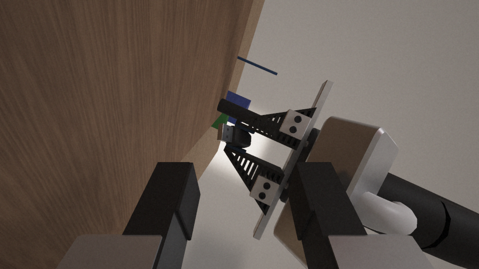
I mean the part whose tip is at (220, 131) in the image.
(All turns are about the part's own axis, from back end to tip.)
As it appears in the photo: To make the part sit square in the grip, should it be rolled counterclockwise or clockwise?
clockwise
